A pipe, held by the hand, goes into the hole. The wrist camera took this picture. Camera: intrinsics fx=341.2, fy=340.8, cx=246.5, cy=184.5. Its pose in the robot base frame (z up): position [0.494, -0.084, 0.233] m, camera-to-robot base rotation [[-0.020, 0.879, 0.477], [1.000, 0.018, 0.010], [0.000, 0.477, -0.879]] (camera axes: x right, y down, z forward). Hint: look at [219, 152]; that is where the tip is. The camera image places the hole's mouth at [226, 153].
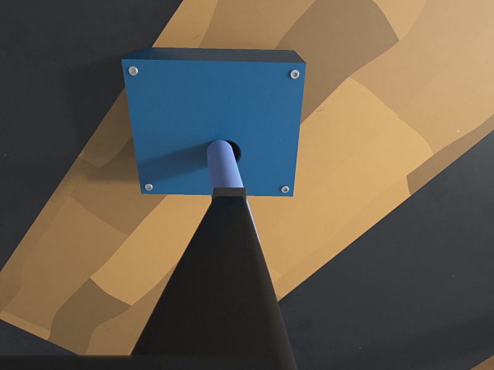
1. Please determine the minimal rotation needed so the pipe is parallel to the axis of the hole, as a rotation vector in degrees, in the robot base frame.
[8, 2, 0]

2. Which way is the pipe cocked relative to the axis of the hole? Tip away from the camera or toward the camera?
away

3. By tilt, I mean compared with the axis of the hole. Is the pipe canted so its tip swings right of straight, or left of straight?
Left

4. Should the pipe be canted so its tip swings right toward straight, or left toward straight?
Right
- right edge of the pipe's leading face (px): [232, 153]

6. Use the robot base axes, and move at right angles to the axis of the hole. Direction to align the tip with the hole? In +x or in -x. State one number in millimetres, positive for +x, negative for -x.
+1.4

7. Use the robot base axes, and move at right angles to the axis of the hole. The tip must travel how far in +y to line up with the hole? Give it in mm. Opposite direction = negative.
+3.8
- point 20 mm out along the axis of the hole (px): [224, 168]
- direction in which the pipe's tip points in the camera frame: [-0.14, -0.44, 0.89]
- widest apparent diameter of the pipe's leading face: 26 px
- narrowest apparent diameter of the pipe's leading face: 24 px
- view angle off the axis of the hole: 23°
